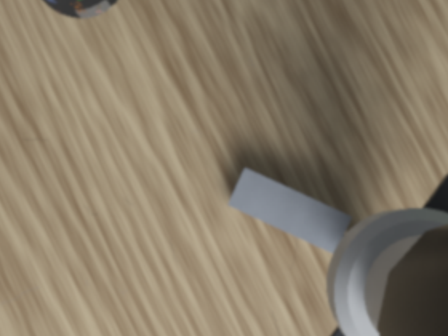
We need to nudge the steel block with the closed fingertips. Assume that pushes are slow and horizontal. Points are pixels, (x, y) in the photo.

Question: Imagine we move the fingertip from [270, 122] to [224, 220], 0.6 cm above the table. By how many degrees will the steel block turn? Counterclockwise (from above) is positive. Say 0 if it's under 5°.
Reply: 48
